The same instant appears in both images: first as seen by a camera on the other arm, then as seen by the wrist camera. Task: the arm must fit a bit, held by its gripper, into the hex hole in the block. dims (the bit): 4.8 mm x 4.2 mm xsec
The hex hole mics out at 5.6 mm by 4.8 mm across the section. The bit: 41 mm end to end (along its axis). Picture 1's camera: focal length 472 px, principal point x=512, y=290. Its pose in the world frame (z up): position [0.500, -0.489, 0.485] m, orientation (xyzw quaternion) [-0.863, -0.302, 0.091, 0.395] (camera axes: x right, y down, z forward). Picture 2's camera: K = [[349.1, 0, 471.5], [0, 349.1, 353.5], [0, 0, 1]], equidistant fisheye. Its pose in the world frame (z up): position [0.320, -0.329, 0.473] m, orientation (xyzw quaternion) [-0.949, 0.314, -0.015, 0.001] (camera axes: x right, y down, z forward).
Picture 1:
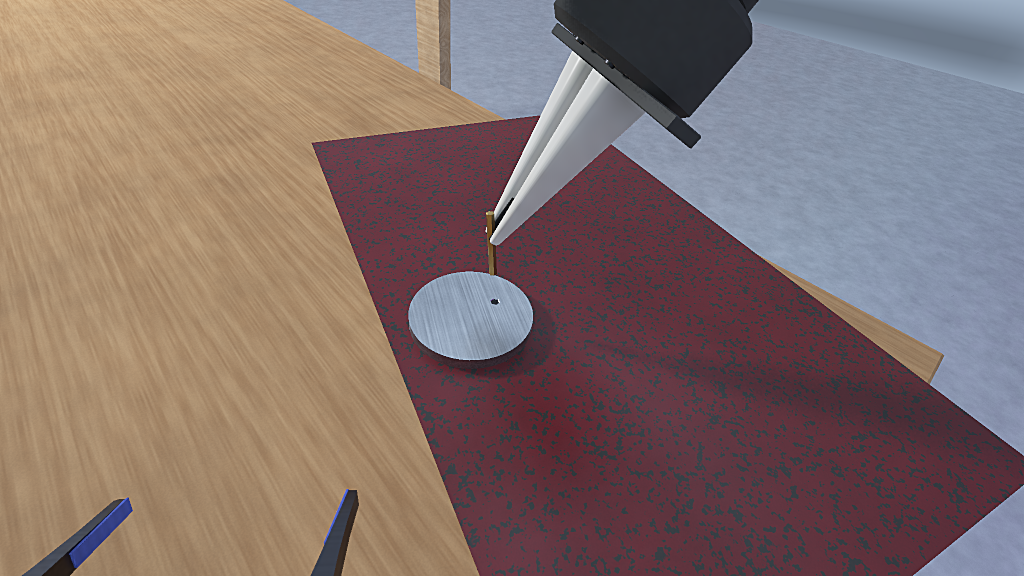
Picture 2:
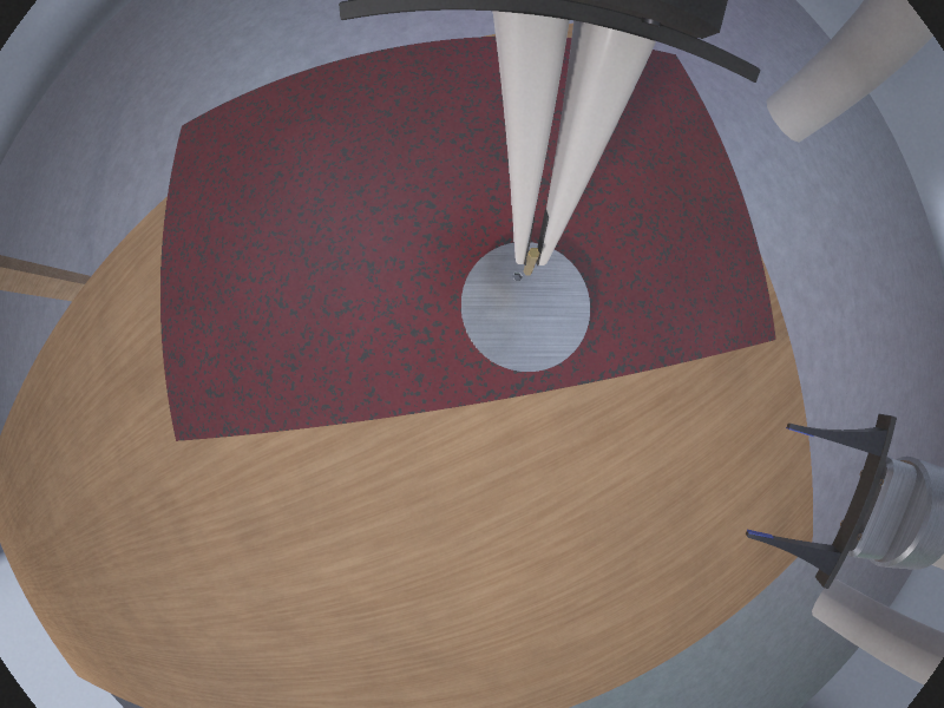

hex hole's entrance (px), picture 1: x=495, y=301
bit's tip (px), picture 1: x=493, y=273
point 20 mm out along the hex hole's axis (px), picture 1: x=496, y=278
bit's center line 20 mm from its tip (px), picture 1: x=491, y=245
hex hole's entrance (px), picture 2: x=517, y=276
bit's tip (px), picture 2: x=527, y=271
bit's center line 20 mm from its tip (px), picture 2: x=530, y=263
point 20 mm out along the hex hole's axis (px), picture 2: x=523, y=268
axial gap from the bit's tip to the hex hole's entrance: 25 mm
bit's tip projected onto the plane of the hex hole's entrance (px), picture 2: x=520, y=281
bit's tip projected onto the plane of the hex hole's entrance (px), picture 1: x=491, y=303
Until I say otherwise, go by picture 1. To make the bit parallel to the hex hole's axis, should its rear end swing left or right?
right
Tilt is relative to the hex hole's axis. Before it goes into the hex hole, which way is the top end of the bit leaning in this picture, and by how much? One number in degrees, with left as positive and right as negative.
5.6°
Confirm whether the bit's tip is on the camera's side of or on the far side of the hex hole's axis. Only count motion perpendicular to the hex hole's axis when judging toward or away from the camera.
camera's side
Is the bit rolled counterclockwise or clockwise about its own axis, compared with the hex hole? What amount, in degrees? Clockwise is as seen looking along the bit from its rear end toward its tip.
Unclear from this view: probably between 9.0° clockwise and 25.0° counterclockwise. A closer look or another angle would help.
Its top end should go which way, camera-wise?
Toward the camera.
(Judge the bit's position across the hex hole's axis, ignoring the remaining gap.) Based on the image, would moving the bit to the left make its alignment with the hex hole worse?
Yes
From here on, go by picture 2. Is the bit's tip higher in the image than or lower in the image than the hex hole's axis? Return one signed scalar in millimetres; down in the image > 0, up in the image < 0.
+3
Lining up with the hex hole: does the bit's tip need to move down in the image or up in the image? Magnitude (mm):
3 mm up
